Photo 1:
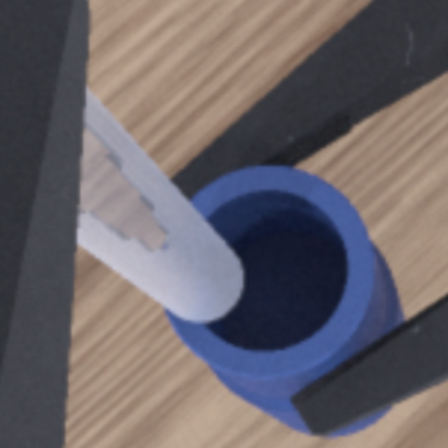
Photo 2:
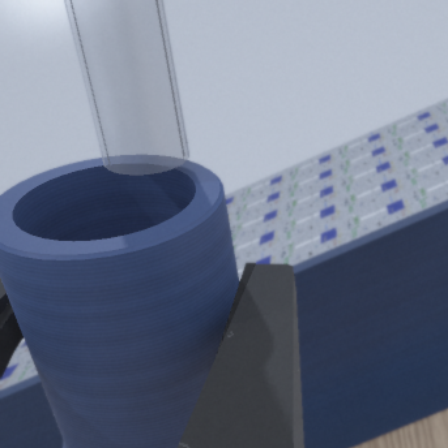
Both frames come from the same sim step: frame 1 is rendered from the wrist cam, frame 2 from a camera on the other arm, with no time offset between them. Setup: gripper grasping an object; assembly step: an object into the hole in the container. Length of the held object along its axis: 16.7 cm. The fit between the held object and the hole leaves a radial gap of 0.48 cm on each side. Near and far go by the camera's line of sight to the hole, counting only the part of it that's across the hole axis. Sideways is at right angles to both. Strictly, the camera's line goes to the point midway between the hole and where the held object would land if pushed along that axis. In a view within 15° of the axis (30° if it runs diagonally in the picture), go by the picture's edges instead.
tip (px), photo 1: (201, 280)
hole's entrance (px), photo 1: (266, 269)
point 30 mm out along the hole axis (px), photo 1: (233, 226)
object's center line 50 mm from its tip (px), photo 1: (109, 196)
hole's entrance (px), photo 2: (107, 198)
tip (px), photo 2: (147, 158)
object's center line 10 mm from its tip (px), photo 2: (129, 73)
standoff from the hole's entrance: 2 mm
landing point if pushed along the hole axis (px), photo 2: (150, 172)
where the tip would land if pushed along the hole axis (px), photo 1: (204, 282)

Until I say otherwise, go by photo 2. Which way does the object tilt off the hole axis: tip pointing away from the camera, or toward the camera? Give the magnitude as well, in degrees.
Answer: 0°

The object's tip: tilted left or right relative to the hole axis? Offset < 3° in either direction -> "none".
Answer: none

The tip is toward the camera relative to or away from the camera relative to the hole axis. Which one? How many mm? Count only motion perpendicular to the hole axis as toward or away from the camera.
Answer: away, 5 mm

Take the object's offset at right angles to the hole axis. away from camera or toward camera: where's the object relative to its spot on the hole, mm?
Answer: away from camera, 5 mm

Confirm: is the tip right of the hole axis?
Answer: yes

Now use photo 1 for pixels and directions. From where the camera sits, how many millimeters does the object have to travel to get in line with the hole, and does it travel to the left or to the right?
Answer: 7 mm, to the right

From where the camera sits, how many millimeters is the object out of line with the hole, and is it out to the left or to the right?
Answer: 7 mm, to the left

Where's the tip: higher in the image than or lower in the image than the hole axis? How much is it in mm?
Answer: lower, 2 mm
